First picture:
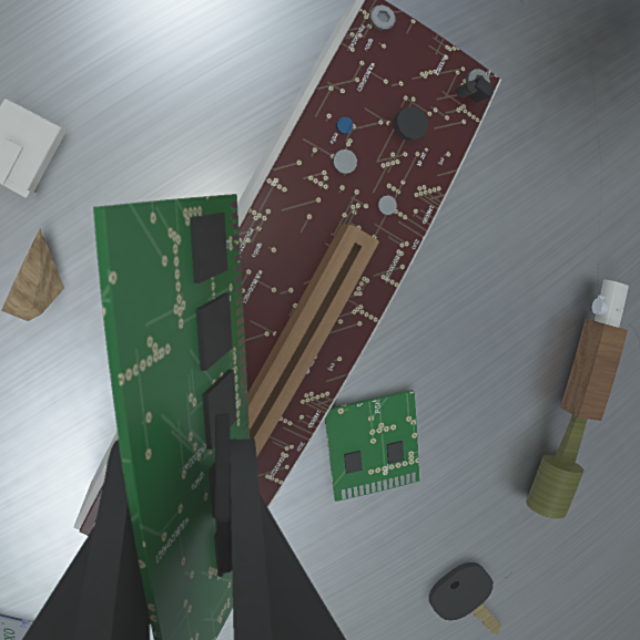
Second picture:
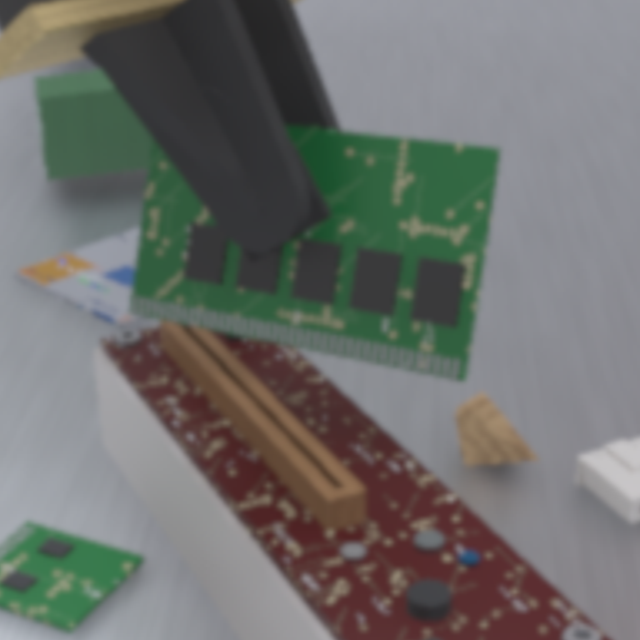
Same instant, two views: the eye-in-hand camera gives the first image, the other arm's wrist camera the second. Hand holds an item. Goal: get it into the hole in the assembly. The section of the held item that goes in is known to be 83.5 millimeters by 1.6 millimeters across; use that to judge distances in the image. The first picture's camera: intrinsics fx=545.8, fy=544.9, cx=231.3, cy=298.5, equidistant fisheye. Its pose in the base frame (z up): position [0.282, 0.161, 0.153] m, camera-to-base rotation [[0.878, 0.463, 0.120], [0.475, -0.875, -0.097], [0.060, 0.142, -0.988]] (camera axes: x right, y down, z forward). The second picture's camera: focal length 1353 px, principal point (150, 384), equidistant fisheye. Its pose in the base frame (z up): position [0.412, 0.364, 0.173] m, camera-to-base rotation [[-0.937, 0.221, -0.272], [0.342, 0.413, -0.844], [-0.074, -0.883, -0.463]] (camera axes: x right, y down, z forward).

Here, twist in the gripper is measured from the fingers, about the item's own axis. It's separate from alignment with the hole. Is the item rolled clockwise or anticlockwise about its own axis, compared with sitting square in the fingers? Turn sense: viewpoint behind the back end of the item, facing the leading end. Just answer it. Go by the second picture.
anticlockwise
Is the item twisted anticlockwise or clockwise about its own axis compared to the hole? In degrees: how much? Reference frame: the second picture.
anticlockwise, 31.1 degrees
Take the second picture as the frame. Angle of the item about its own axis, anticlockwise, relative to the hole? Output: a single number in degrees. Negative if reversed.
31.1
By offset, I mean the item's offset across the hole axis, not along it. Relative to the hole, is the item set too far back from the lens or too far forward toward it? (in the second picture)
Too far back from the lens, 1 mm.
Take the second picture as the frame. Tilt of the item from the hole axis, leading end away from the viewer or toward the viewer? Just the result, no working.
toward
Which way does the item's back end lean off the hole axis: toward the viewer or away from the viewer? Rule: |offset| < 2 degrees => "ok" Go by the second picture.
away
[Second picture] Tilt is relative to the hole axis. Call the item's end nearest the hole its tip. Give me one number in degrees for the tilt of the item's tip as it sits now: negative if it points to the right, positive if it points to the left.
+10.6°
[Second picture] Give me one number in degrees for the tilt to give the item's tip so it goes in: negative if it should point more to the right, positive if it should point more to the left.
-10.6°
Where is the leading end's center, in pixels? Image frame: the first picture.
(244, 402)
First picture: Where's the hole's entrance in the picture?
(266, 408)
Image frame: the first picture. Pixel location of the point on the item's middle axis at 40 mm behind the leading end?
(155, 506)
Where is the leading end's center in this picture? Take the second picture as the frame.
(284, 344)
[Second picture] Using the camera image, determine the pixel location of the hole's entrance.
(250, 394)
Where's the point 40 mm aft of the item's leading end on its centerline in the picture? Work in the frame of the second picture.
(312, 155)
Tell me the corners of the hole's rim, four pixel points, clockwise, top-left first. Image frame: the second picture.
(177, 323), (185, 322), (340, 482), (331, 484)
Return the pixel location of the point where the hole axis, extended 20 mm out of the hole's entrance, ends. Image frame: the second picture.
(246, 308)
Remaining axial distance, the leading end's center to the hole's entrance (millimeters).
11 mm
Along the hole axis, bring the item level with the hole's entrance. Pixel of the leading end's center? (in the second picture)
(286, 389)
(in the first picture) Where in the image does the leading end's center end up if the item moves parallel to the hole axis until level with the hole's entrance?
(240, 387)
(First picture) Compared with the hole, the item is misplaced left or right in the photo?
Left
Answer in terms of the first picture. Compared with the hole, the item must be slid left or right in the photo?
Right
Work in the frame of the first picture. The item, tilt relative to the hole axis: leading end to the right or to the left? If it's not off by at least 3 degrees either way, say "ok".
right
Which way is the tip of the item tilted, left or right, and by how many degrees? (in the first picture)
Right, 23.2 degrees
